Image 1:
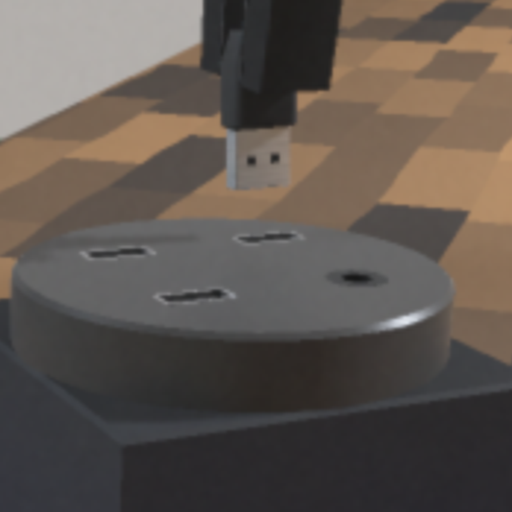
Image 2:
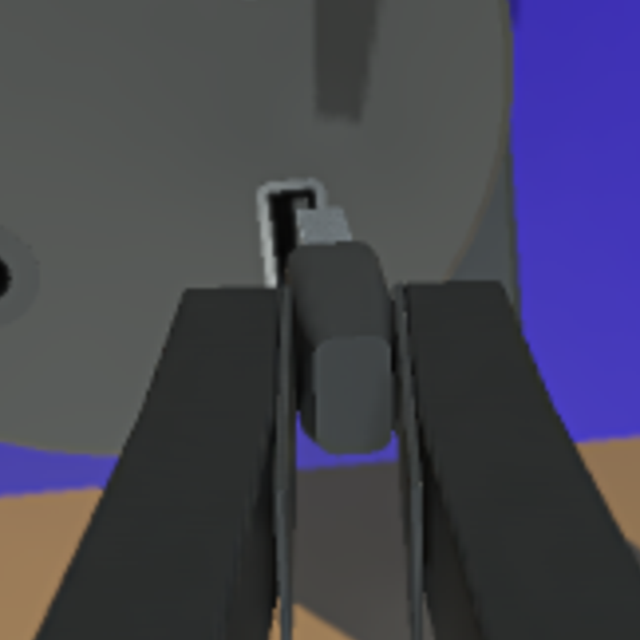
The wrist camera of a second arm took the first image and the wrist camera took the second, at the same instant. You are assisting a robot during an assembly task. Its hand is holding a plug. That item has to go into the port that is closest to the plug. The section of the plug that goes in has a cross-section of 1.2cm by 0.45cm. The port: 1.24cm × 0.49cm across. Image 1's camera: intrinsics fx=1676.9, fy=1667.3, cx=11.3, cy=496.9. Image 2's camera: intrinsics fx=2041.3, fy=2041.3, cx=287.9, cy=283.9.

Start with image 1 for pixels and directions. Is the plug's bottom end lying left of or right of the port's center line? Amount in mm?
left, 3 mm
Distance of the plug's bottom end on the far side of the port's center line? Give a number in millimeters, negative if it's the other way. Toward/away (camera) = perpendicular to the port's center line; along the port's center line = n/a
1
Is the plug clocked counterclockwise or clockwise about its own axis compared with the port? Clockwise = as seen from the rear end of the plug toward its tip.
clockwise
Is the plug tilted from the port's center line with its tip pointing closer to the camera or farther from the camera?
closer
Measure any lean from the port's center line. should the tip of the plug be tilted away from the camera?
yes
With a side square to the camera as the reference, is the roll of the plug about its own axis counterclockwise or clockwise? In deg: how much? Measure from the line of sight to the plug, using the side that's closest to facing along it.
counterclockwise, 26°
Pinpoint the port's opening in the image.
(268, 238)
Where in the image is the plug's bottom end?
(258, 186)
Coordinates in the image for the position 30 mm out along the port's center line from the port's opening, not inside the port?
(278, 87)
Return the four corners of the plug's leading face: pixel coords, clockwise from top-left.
(225, 187), (280, 182), (290, 185), (235, 191)
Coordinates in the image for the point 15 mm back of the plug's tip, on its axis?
(258, 110)
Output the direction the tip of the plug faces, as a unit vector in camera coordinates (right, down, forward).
[0.04, 0.94, 0.35]
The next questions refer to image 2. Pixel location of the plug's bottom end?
(321, 265)
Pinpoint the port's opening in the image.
(296, 246)
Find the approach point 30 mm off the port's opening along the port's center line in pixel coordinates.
(302, 374)
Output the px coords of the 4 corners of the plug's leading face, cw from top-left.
(296, 208), (343, 206), (346, 321), (300, 324)
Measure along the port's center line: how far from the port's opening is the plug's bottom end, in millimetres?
10 mm
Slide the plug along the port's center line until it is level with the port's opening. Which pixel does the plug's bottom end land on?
(318, 227)
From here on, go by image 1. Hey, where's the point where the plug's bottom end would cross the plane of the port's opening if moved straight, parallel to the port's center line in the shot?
(254, 236)
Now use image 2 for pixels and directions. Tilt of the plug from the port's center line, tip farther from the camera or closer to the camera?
farther
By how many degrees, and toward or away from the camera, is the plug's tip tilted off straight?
2 degrees, away from the camera.
